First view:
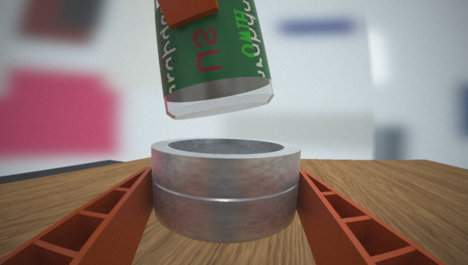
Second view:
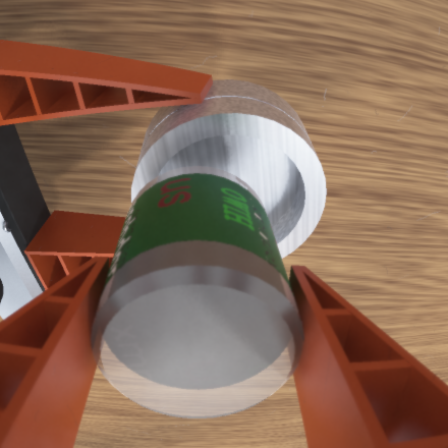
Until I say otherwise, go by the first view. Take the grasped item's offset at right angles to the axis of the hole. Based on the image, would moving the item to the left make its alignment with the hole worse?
Yes
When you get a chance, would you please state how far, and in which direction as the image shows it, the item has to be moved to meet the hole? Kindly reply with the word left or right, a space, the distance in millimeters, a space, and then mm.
right 1.9 mm
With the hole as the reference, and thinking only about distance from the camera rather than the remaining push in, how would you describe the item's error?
Closer to the camera than the target
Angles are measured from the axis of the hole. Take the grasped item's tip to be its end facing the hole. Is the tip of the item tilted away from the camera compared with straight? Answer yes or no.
no
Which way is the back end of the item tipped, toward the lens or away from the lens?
Away from the lens
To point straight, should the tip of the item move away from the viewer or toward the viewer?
away
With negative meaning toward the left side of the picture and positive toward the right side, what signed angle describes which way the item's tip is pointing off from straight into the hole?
+11°
